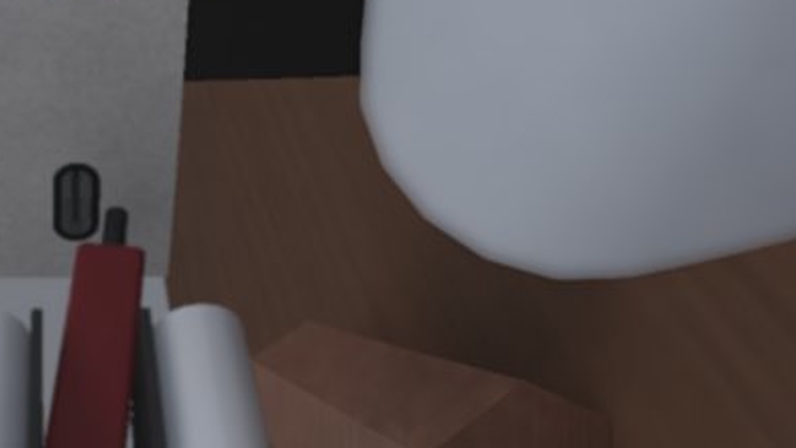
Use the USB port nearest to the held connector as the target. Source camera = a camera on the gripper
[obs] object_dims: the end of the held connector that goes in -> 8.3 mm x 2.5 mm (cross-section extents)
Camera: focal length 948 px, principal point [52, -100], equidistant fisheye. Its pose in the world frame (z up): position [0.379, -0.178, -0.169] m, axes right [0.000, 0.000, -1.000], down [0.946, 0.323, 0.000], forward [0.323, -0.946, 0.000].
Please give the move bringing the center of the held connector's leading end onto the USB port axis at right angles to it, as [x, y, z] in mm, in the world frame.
[-2.2, 0.0, 4.4]
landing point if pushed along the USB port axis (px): [115, 217]
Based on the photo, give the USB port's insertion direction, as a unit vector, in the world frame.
[0.00, -1.00, 0.00]
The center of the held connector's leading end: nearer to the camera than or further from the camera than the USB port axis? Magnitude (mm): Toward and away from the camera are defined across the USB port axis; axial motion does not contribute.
further, 2.5 mm
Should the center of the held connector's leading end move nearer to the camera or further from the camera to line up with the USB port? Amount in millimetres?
nearer, 2.5 mm
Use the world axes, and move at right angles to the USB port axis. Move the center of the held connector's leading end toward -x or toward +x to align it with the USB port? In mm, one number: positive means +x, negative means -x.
-2.2
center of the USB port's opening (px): [76, 203]
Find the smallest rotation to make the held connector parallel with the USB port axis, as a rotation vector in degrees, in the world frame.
[-8, 0, 11]
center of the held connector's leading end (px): [116, 229]
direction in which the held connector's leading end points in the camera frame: [0.14, -0.49, 0.86]
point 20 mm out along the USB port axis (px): [80, 329]
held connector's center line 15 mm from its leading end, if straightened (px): [124, 323]
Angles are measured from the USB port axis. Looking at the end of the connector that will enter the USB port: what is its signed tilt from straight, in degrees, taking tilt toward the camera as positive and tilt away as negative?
10°
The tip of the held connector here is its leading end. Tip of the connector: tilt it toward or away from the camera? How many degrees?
Away, 10°
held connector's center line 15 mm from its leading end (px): [102, 340]
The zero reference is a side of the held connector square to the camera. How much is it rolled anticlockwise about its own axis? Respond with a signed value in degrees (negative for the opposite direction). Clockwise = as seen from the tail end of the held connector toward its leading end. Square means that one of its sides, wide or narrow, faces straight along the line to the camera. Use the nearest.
3
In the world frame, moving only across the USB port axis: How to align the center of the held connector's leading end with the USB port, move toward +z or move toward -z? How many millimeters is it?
+z, 4.4 mm
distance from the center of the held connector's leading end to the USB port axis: 4.9 mm
